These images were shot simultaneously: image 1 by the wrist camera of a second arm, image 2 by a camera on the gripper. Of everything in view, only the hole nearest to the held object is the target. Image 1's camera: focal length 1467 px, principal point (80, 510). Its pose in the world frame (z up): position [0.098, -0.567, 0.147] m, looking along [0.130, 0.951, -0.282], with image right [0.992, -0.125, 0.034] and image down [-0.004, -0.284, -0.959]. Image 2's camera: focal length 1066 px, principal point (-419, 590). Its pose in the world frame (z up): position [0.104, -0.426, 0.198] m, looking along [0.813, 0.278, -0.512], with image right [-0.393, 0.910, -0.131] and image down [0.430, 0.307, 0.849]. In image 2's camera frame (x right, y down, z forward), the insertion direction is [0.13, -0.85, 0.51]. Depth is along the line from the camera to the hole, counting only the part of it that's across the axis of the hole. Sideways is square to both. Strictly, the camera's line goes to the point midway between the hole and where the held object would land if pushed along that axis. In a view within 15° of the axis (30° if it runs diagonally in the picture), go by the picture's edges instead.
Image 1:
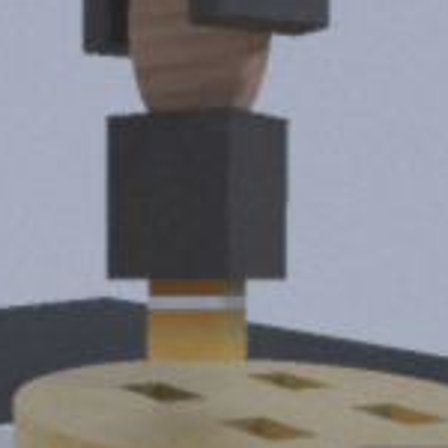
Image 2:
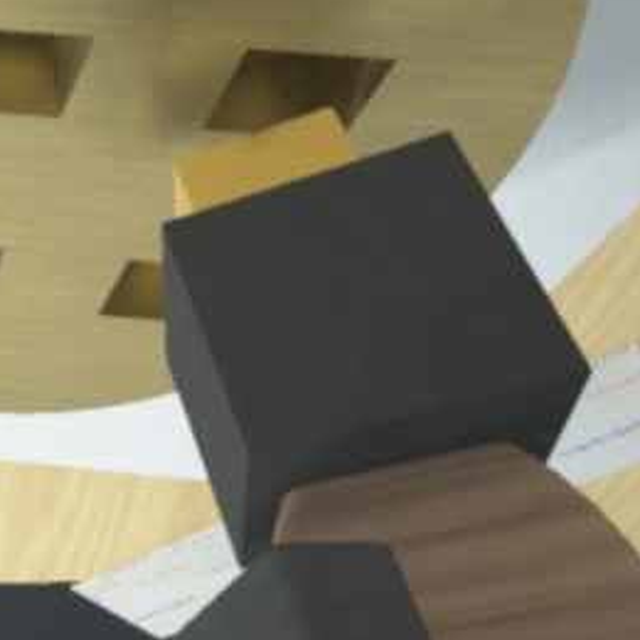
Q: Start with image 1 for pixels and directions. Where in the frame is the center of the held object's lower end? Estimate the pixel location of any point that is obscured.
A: (196, 360)
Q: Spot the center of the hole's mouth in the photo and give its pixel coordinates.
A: (161, 392)
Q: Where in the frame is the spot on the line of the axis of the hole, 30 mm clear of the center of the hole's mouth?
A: (172, 189)
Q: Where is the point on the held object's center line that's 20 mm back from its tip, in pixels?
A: (197, 224)
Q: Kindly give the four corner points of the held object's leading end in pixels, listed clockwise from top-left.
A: (149, 360), (174, 358), (243, 360), (220, 362)
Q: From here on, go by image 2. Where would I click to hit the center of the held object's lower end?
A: (248, 164)
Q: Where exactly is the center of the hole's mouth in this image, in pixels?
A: (295, 96)
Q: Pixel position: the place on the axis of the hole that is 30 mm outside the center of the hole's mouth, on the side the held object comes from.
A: (378, 335)
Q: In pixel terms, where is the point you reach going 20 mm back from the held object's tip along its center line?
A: (322, 330)
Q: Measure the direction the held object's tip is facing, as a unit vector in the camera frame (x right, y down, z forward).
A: [-0.01, -0.88, 0.48]
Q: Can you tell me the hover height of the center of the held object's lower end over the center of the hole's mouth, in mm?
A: 5.2
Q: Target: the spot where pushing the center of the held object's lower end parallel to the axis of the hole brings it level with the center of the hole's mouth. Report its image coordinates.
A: (237, 129)
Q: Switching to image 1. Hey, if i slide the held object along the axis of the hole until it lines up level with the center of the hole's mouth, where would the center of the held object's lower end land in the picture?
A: (194, 394)
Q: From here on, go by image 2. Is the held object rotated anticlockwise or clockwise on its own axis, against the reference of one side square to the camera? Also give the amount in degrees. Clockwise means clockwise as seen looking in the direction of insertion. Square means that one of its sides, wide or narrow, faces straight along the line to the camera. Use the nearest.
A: 16 deg clockwise
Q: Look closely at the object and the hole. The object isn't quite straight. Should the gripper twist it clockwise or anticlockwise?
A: clockwise
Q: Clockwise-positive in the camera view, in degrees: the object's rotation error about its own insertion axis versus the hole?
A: -27°
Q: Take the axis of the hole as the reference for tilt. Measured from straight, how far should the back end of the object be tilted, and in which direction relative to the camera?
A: 7°, toward the camera
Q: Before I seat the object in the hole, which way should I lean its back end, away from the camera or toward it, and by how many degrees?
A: Toward the camera, by 7 degrees.
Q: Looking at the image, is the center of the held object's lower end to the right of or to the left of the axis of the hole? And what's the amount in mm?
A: 4.9 mm left
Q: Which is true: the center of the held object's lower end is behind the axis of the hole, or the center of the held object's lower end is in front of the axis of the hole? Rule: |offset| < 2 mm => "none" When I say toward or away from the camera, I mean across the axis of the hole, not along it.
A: none
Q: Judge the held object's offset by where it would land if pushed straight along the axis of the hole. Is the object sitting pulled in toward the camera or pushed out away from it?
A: Pushed out away from the camera, 0.8 mm.
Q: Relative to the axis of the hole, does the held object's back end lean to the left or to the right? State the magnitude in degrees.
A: 5 deg right
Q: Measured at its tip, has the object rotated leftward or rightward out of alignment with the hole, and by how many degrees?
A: Leftward, 5°
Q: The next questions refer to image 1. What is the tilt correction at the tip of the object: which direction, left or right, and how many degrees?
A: Left, 3°
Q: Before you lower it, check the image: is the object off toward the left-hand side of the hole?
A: No
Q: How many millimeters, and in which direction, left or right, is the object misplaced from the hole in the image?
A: 4.9 mm, right
